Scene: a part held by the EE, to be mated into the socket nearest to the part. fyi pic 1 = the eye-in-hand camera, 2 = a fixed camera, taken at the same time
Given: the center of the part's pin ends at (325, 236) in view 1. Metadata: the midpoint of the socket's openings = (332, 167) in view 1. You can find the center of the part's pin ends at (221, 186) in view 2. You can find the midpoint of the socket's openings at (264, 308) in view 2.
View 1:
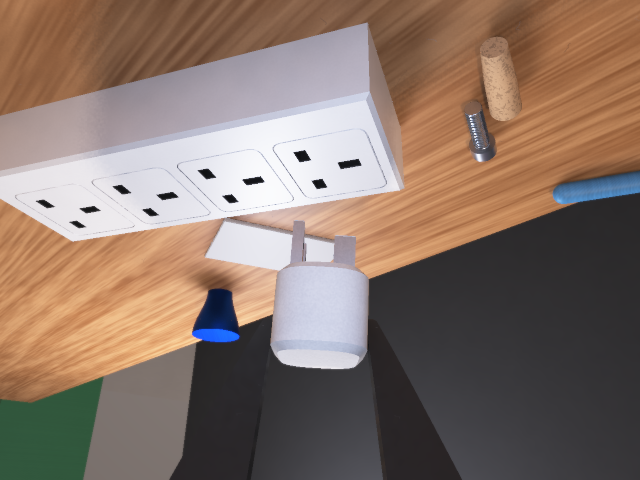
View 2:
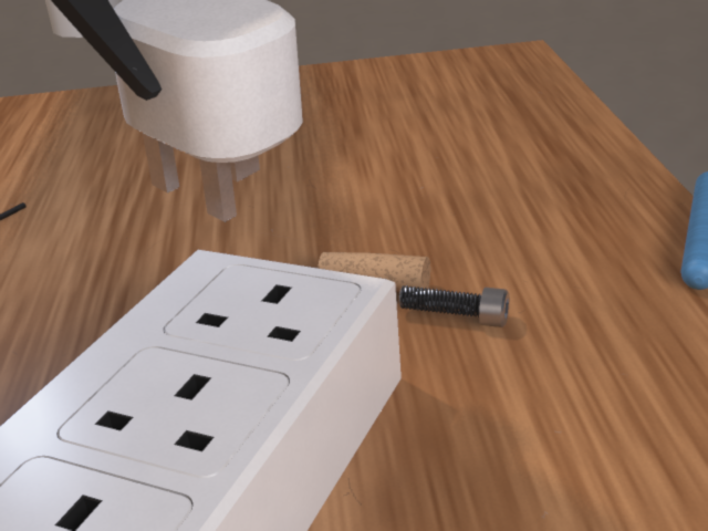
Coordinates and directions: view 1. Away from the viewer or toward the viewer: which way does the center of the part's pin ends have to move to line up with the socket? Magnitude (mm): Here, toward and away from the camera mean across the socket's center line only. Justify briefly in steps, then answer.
View 1: tip at (325, 236), socket at (332, 167)
View 2: tip at (221, 186), socket at (264, 308)
Let g be the gap along the axis, d the offset away from view 1's camera, and s the offset to the right in view 1
s ≈ -2.5 mm
In view 1 it looks 26.0 mm out along the axis: 0.83 g + 0.56 d = 26.0
In view 2 it looks 32.6 mm out along the axis: 0.85 g - 0.41 d + 0.33 s = 32.6
Solving: g = 36.0 mm, d = -6.9 mm
Answer: Away, 6.9 mm

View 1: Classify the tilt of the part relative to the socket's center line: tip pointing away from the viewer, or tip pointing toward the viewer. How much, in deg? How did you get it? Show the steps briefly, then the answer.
If it were straight, the part would be seen about 63° from end-on
It's seen about 68° from end-on
Its tail end leans 68 - 63 = 5° away from the viewer, so its tip points toward the viewer
Answer: Toward, 5°

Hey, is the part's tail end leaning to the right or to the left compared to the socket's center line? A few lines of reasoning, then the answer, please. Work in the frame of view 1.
Tip at (325, 236)
30 mm back along its center line: (320, 313)
If it were straight, that would be at (324, 311)
The difference has a component of 3.5 px to the left
At about 2.8 px/mm, that's 3.5 / 2.8 = 1.2 mm
Its tail end leans asin(1.2 / 30) = 2° that way, so its tip points to the right
Answer: Left

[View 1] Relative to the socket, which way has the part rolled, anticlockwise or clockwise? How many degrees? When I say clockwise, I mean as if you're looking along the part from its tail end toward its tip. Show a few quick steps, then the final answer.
Across its tip, its midline runs from (295, 234) to (355, 237)
Matched to the socket, that would run from (297, 238) to (354, 233)
So it's rolled about 19° clockwise
Answer: Clockwise, 19°
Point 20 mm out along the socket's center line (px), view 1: (332, 208)
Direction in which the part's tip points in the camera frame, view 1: [0.06, -0.93, 0.37]
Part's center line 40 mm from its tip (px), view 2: (201, 37)
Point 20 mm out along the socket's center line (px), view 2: (254, 244)
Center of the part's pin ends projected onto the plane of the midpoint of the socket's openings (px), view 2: (241, 304)
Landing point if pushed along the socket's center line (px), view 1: (326, 157)

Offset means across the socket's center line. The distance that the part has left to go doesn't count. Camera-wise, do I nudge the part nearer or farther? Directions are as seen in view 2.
nearer
